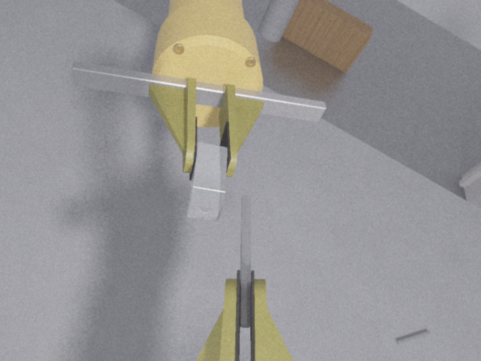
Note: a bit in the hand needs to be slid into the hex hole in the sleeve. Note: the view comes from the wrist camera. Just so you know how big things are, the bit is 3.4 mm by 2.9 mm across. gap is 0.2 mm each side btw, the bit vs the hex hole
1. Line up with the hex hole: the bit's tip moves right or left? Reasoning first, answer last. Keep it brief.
Tip at [246, 197], hex hole at [205, 210]
Gap along the axis ≈ 2.8 mm
Pushed straight in, it lands at [246, 191]
Its miss has a component of 39.8 px right
Scale that way ≈ 2.72 px/mm
Offset = 39.8 / 2.72 = 14.6 mm
Answer: left
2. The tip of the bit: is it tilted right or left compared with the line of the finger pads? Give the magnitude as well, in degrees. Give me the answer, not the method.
0 degrees
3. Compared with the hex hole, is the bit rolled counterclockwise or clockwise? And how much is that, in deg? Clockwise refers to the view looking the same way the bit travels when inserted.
Unclear from this view: probably between 22 degrees clockwise and 26 degrees counterclockwise. A closer look or another angle would help.
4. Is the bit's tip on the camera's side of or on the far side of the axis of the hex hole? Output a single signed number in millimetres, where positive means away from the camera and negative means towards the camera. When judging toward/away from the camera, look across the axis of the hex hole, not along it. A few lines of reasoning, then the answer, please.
Tip at [246, 197], hex hole at [205, 210]
Gap along the axis ≈ 2.8 mm
Pushed straight in, it lands at [246, 191]
Its miss has a component of 21.4 px towards the camera
Scale that way ≈ 1.58 px/mm
Offset = 21.4 / 1.58 = 13.5 mm
Answer: -13.5
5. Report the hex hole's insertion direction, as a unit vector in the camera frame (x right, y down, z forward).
[0.02, -0.78, 0.63]
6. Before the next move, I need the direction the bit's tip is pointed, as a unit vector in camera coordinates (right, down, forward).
[0.01, -0.79, 0.61]
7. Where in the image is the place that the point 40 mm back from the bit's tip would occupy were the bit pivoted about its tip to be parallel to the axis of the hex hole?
[245, 314]
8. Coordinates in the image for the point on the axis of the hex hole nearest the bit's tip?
[204, 216]
